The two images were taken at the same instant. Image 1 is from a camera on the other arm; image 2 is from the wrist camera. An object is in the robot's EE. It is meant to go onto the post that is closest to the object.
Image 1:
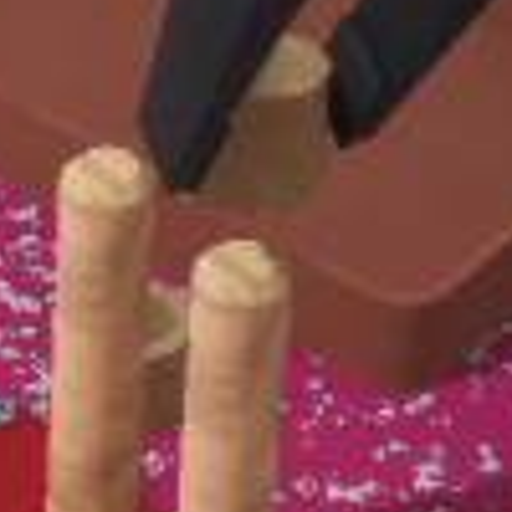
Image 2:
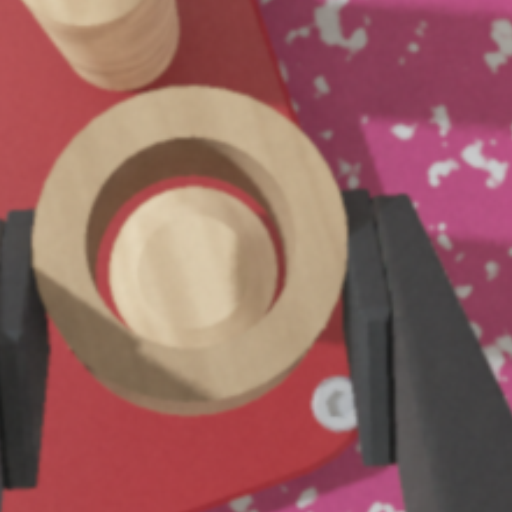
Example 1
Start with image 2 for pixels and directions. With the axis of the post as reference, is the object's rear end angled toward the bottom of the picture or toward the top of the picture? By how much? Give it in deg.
up, 7.2°
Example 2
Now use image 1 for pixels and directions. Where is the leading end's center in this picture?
(249, 176)
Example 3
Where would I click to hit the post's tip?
(243, 260)
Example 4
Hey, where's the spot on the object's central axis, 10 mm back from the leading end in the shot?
(250, 99)
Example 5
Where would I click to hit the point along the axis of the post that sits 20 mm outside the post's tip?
(254, 117)
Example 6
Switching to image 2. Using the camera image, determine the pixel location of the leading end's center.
(191, 270)
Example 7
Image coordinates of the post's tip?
(193, 271)
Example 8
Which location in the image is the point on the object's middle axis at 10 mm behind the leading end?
(190, 250)
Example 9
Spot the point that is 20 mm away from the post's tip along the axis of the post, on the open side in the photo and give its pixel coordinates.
(190, 273)
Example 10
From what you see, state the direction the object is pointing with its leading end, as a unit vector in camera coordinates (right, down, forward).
[-0.04, 0.29, 0.96]
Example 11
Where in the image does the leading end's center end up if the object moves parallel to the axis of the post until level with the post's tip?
(193, 269)
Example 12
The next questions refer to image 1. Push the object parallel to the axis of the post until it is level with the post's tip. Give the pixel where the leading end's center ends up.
(243, 259)
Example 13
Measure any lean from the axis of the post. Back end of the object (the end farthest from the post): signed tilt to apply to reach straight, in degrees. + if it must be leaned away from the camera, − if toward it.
-6.6°
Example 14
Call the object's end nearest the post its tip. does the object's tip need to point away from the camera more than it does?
yes
